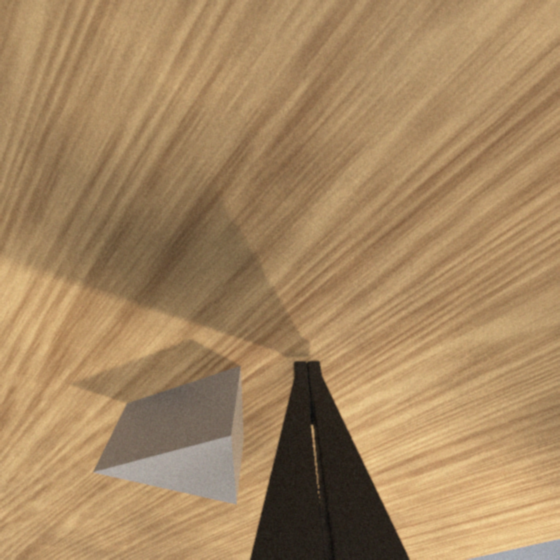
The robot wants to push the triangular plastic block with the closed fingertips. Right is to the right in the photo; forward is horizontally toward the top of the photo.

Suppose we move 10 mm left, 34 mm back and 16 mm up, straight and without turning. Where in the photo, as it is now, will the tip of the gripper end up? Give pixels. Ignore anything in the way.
[282, 451]

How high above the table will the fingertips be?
22 mm

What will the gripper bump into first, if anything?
Nothing
